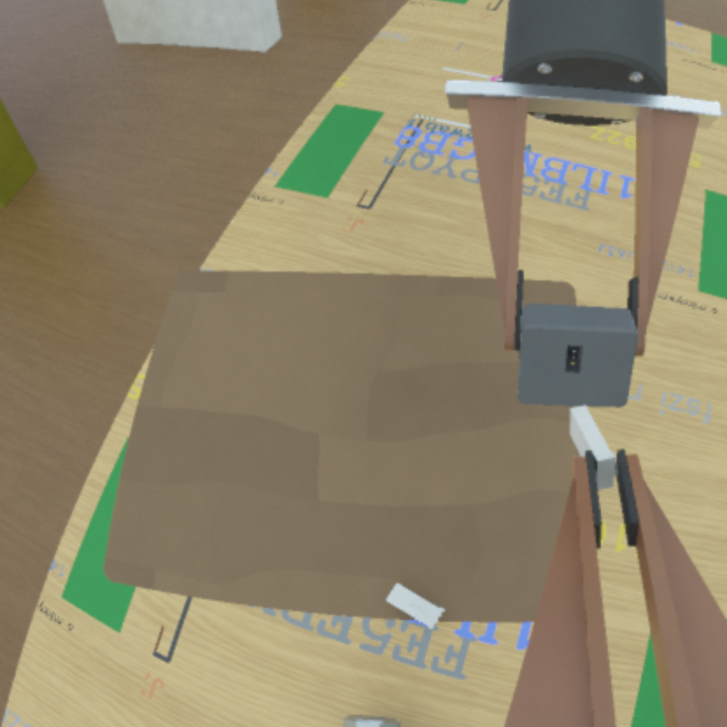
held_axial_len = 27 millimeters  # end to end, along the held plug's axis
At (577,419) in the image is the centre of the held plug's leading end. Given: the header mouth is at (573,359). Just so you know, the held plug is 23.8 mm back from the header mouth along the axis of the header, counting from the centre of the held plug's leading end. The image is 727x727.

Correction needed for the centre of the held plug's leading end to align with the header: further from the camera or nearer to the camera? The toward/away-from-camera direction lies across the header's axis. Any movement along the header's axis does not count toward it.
Nearer
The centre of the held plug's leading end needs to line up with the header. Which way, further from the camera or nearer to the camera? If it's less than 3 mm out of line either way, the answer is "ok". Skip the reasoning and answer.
Nearer
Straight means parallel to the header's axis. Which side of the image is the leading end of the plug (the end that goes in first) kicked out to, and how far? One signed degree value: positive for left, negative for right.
14°
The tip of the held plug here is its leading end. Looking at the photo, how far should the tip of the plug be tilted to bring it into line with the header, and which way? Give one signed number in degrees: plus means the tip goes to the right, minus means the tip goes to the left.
14°
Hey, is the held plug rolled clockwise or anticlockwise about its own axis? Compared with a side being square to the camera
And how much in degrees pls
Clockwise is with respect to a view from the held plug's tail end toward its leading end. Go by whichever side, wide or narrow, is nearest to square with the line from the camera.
Clockwise, 22°
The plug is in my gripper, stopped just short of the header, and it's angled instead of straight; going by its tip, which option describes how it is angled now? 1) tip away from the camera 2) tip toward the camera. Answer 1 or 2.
2
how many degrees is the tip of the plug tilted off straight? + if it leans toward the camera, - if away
+3°
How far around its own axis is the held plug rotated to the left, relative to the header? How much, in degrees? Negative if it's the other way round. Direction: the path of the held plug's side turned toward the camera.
5
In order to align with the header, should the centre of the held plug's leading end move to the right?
Yes
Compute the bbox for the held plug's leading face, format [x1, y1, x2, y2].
[569, 405, 585, 433]
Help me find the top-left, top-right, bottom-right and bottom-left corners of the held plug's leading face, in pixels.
(569,407), (585,405), (584,430), (569,433)
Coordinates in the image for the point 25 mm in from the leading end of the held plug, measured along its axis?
(603,470)
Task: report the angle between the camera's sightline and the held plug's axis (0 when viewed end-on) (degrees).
42°
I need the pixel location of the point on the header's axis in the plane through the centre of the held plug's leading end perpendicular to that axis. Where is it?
(578,398)
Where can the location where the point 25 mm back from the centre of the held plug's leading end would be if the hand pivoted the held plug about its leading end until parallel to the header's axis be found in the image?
(583,471)
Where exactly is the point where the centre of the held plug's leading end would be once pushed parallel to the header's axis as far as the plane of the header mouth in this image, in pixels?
(572,379)
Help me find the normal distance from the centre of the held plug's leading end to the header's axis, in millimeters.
8.2 mm
